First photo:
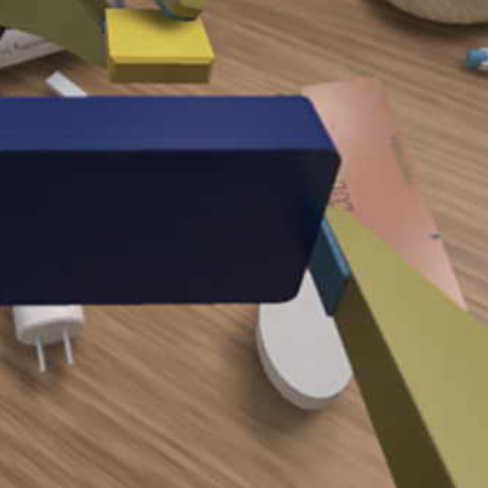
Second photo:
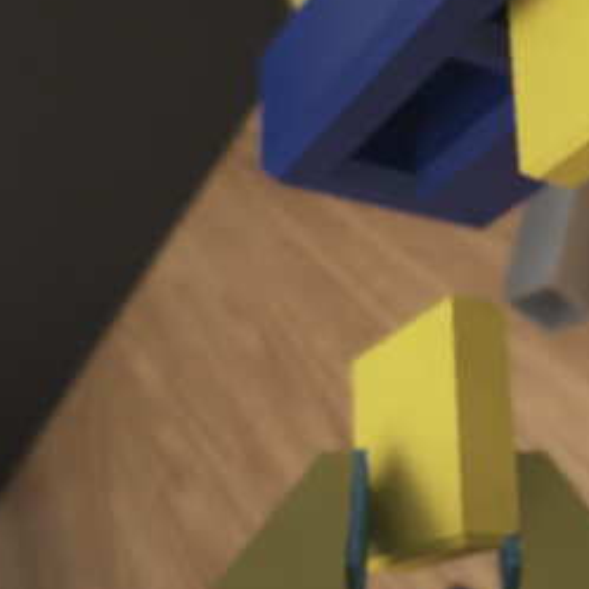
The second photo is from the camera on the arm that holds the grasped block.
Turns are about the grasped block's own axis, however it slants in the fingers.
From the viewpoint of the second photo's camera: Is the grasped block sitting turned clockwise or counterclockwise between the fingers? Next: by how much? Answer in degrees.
30.3 degrees clockwise
